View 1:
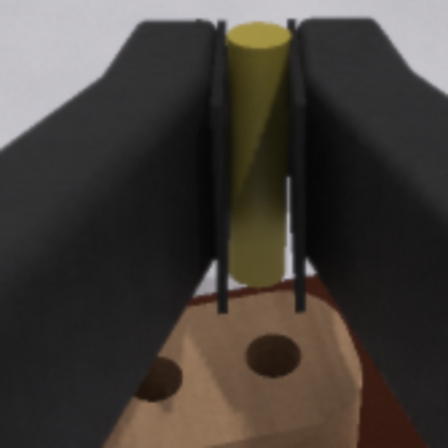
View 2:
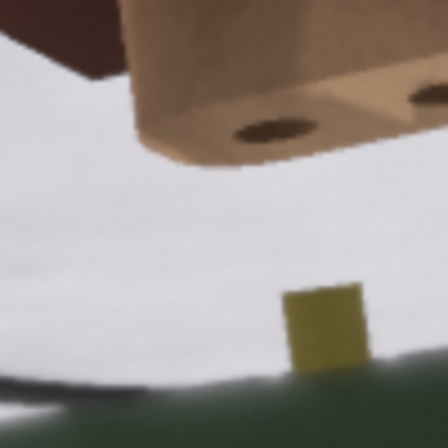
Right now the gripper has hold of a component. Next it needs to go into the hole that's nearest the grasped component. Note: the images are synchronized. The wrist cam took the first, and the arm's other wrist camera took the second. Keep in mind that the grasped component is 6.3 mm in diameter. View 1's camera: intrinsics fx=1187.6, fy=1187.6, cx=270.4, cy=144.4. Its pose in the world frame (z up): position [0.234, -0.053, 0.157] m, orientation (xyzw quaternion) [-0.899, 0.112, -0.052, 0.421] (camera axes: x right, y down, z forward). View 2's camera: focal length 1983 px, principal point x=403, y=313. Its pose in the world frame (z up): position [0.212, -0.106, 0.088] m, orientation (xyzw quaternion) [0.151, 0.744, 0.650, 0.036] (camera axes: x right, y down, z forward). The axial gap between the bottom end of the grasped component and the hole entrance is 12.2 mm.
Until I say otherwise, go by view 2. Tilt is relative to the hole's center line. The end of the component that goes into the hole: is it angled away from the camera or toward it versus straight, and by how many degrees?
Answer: Toward the camera, 10.2°
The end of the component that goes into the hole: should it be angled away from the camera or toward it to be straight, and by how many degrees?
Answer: Away from the camera, 10.2°
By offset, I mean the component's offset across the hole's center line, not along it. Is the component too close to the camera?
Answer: No.
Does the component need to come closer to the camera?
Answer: Yes.
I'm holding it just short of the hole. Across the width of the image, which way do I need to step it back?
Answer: To the left.
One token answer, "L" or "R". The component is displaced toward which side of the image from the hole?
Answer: R
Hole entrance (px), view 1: x=273, y=355
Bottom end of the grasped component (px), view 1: x=257, y=270
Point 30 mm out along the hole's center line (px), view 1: x=273, y=160
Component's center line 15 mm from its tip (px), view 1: x=258, y=154
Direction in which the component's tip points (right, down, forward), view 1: [-0.01, 0.87, 0.49]
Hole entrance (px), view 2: x=275, y=131
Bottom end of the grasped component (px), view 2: x=321, y=287
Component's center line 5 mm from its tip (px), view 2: x=329, y=352
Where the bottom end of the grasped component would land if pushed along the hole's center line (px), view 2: x=299, y=133
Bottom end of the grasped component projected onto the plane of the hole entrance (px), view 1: x=258, y=343
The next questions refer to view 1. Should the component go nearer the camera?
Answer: Yes
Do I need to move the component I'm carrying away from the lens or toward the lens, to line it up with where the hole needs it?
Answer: I need to move it toward the lens.
